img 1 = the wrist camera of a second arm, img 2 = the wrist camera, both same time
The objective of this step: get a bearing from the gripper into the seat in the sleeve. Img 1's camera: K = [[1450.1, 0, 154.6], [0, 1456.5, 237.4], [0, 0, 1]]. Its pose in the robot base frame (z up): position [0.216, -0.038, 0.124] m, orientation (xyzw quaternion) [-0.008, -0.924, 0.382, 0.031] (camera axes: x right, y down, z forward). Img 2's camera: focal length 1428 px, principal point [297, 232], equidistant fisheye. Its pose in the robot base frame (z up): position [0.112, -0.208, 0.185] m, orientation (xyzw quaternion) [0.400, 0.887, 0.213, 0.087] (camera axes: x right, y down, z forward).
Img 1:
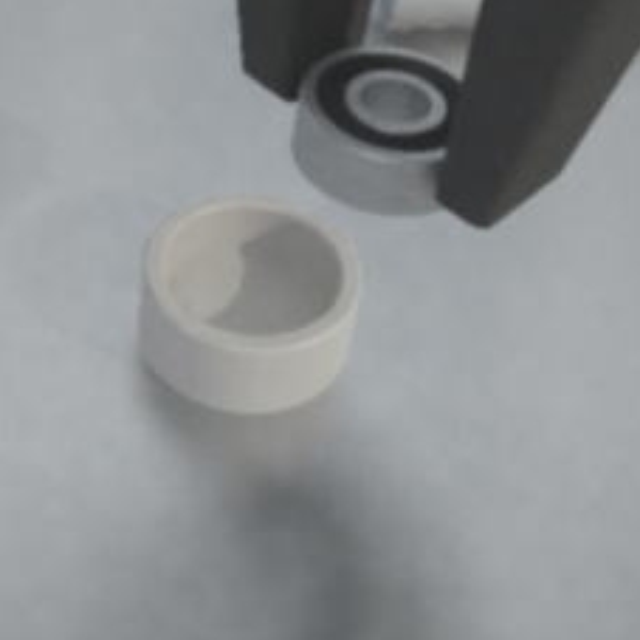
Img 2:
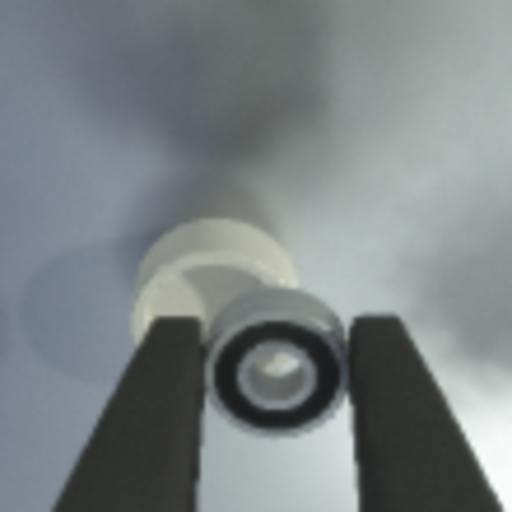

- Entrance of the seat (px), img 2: [214, 326]
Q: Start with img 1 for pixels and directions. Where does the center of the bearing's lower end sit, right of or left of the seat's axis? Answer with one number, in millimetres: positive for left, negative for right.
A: -11
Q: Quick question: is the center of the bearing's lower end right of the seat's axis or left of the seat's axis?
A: Right
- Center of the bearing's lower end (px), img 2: [277, 351]
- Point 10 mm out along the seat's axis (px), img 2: [211, 364]
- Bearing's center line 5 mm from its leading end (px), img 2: [276, 370]
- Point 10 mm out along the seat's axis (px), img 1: [261, 199]
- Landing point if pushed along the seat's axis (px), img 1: [355, 280]
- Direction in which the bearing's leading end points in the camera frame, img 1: [-0.08, 0.73, 0.68]
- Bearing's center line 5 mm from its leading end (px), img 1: [392, 114]
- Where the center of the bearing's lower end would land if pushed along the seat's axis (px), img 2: [276, 283]
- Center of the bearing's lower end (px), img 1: [382, 154]
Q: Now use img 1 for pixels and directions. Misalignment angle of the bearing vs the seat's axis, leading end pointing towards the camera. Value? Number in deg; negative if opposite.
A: 3
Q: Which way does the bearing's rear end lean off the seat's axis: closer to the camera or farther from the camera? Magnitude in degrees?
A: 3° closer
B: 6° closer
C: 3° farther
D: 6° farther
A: C
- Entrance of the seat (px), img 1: [252, 266]
